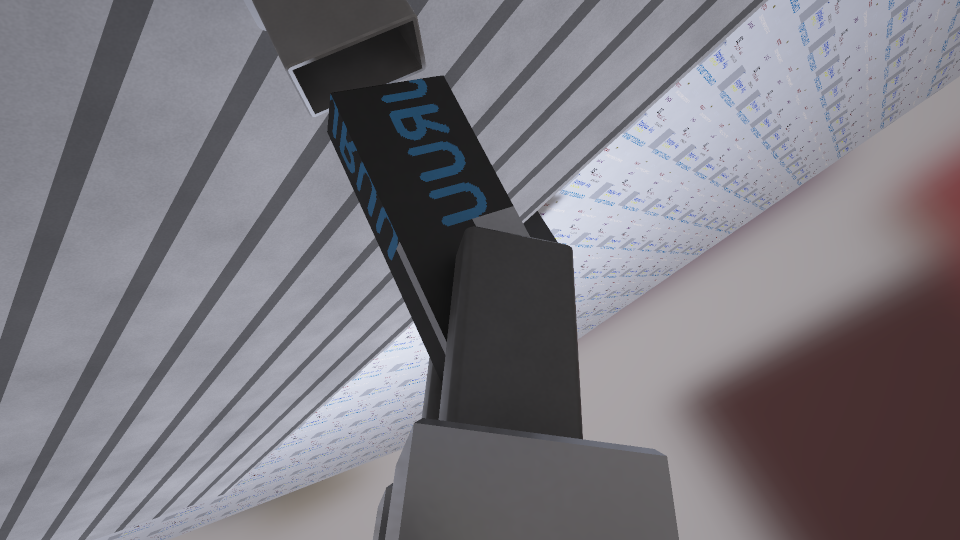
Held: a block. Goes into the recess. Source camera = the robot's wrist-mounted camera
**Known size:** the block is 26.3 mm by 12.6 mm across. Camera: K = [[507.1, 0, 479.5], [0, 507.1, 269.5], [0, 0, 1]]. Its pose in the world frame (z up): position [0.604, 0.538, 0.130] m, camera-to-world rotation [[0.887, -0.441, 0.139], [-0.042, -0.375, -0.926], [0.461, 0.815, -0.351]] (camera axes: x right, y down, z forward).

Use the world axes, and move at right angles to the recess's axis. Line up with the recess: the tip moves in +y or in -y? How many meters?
0.005 m +y

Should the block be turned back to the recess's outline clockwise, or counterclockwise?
counterclockwise

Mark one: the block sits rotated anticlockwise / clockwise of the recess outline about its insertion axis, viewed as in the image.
clockwise

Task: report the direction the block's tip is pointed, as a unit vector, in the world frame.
[0.03, 0.13, -0.99]

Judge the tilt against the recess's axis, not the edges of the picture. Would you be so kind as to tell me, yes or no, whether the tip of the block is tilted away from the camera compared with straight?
No

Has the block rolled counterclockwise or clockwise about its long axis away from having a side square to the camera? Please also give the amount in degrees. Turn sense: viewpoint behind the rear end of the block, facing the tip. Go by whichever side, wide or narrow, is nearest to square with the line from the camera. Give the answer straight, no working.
26° clockwise

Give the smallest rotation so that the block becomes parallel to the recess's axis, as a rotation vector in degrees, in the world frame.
[-8, 2, 0]

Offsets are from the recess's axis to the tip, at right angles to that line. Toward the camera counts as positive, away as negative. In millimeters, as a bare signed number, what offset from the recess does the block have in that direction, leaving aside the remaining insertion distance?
-5
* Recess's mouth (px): (362, 69)
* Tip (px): (384, 101)
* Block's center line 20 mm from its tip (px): (420, 174)
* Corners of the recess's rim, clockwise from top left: (292, 70), (413, 20), (422, 68), (315, 114)
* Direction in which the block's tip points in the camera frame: [-0.44, -0.87, 0.23]
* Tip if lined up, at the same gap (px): (373, 89)
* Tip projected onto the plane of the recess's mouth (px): (373, 81)
